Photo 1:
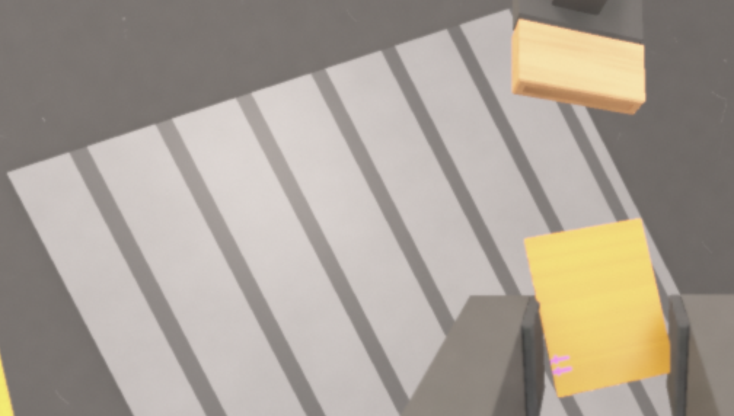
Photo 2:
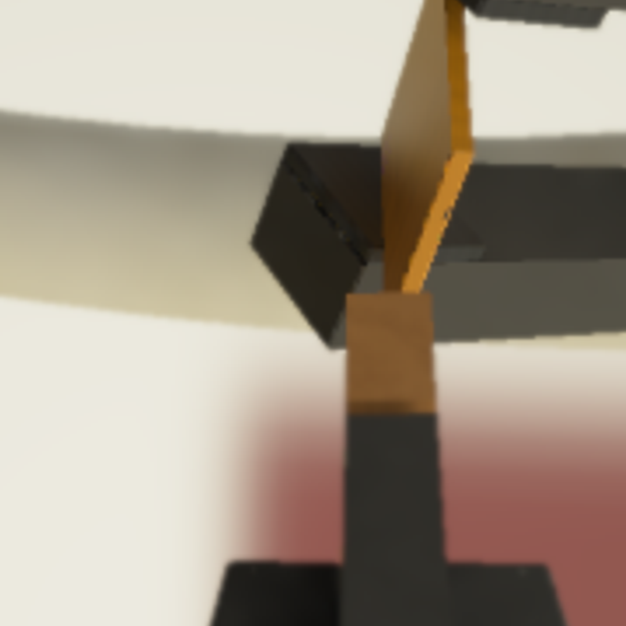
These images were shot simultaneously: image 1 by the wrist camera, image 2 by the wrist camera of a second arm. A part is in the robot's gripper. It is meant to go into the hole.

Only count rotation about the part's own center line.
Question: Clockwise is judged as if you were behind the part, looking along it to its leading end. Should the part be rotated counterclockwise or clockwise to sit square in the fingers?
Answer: Counterclockwise
